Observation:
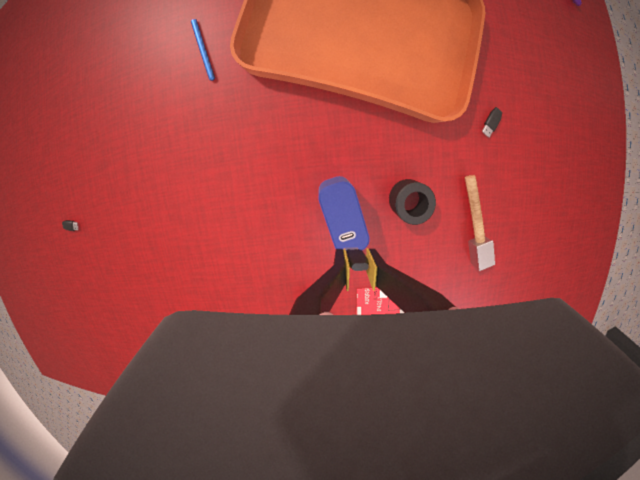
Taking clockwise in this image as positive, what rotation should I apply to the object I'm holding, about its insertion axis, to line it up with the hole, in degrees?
-19°

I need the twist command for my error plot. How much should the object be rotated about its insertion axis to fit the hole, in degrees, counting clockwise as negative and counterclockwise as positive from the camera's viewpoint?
19°

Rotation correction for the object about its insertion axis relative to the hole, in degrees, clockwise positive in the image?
-19

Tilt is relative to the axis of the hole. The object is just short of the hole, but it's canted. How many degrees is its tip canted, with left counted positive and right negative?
+4°

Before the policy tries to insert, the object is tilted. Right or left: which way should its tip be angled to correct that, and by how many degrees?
Right, 4 degrees

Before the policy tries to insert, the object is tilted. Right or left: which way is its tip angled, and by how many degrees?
Left, 4 degrees
